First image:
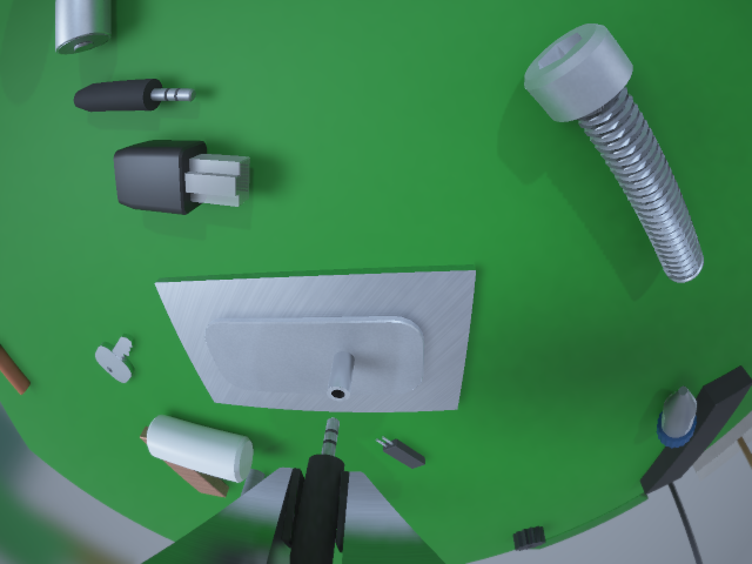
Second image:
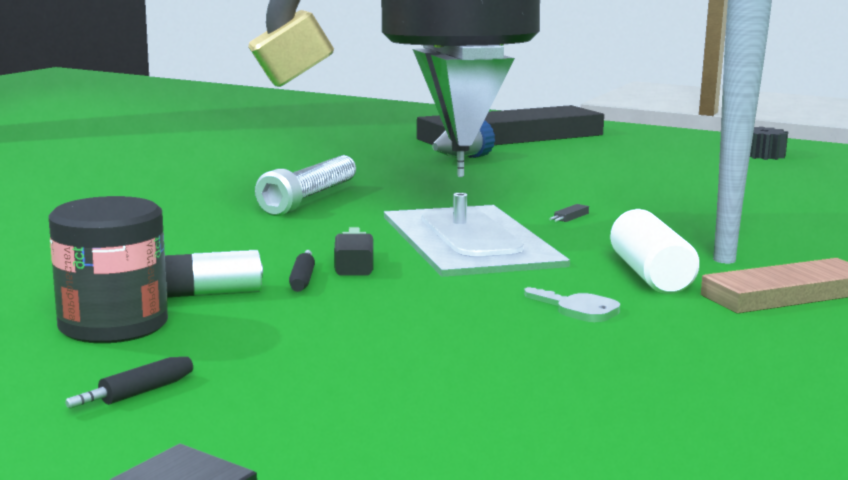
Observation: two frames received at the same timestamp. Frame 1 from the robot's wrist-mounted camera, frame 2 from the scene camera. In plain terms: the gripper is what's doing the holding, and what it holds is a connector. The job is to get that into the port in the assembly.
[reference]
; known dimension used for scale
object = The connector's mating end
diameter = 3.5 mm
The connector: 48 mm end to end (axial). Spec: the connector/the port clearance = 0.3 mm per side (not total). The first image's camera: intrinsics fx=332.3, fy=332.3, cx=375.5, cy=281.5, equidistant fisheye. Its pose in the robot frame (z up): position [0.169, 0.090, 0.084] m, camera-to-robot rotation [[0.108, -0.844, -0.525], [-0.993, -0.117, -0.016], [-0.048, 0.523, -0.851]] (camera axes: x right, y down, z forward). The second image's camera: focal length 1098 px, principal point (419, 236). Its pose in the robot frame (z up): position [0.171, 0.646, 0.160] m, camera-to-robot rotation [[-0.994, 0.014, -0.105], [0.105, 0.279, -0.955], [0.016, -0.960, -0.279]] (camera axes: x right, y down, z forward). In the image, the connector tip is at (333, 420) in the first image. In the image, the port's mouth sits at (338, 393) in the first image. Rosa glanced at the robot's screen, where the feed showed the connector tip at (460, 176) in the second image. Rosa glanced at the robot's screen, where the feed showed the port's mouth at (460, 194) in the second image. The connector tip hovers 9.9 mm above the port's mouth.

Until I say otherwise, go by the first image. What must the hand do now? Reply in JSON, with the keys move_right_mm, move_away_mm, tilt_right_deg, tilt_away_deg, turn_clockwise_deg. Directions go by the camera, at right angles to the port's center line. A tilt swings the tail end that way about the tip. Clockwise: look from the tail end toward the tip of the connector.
{"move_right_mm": 0.0, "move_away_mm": 0.1, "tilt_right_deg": 0, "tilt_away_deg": 2, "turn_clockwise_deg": 0}
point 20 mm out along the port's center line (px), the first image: (328, 451)
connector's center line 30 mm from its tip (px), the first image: (317, 520)
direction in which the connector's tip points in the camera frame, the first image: [0.05, -0.49, 0.87]
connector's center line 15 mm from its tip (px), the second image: (460, 147)
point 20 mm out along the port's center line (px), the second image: (461, 157)
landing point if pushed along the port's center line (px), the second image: (460, 194)
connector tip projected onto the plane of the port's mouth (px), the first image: (338, 393)
